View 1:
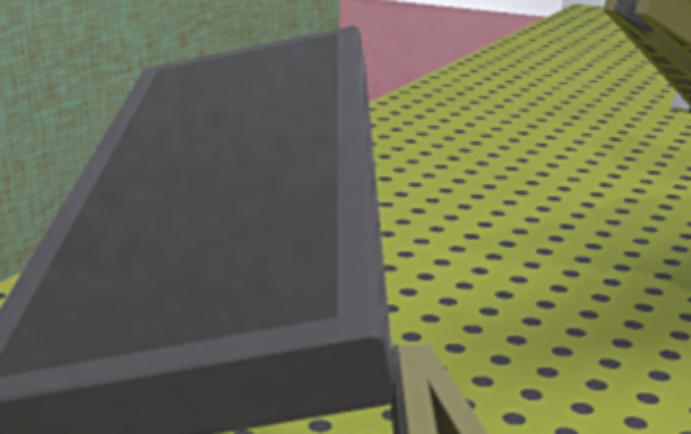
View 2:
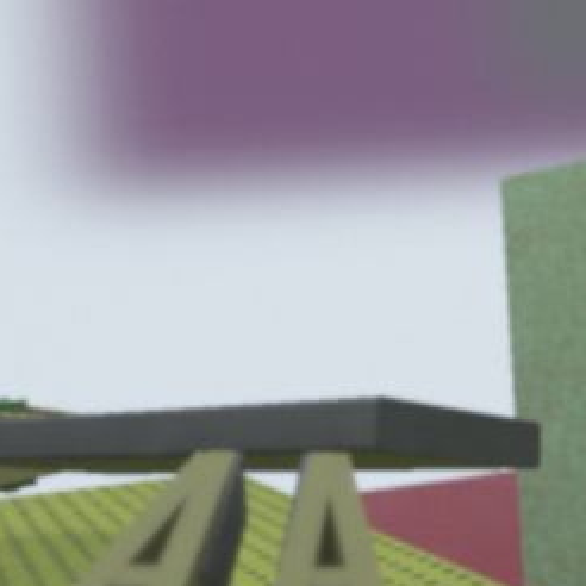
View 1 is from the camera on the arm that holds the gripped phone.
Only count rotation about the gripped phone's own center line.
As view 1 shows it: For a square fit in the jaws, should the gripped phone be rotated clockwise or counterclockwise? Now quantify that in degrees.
clockwise, 12°
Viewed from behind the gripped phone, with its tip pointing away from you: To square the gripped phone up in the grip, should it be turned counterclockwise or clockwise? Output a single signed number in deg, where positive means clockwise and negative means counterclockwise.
12
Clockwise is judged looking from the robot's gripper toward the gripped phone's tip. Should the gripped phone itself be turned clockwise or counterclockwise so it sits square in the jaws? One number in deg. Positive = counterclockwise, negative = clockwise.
-12
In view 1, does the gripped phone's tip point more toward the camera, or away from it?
away
